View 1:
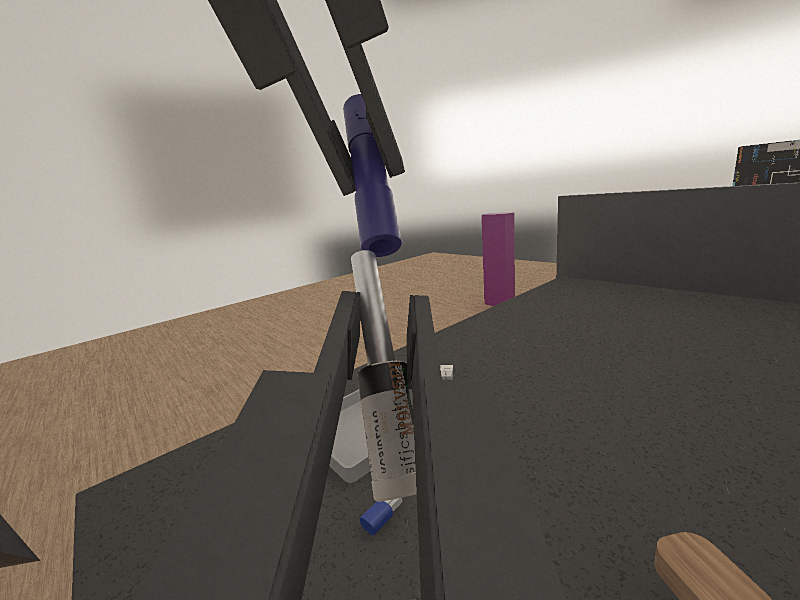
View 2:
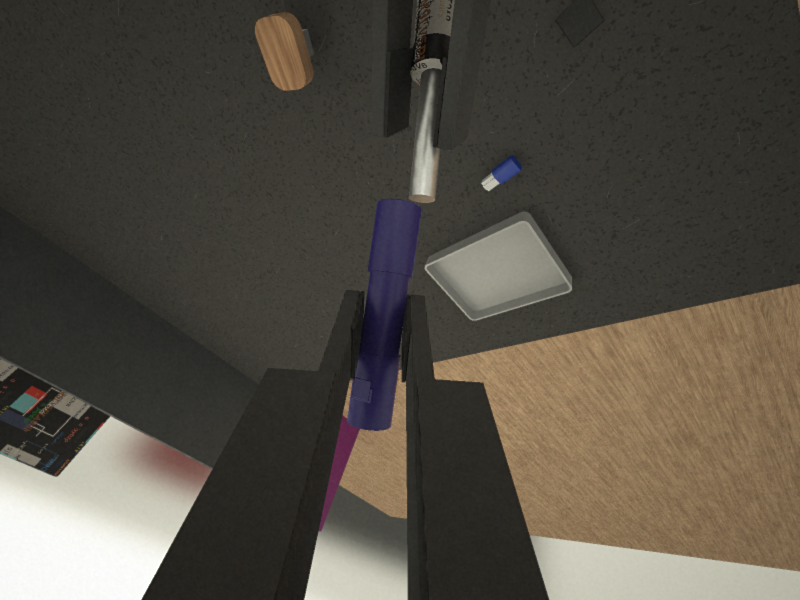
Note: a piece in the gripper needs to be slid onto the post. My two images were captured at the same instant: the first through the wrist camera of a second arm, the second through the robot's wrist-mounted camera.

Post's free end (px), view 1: (363, 257)
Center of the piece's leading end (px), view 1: (381, 246)
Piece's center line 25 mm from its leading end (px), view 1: (373, 195)
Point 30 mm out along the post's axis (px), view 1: (352, 196)
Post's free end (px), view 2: (421, 198)
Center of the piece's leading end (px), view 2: (399, 205)
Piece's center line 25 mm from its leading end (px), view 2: (389, 276)
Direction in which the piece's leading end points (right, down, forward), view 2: [0.14, -0.99, 0.04]
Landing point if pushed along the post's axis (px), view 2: (400, 197)
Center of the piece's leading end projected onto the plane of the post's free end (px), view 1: (382, 253)
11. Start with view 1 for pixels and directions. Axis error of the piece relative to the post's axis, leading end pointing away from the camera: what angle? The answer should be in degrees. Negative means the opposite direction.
+1.0
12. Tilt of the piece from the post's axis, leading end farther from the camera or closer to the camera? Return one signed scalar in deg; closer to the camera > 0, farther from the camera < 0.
-1.0
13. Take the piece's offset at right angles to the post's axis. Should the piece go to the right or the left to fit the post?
It should go to the left.
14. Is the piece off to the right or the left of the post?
It's off to the right.
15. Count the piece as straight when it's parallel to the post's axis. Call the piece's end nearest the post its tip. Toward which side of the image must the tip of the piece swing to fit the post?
Right
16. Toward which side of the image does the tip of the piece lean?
Left
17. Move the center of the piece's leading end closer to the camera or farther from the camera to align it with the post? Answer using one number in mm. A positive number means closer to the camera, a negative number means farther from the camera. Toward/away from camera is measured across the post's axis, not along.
0
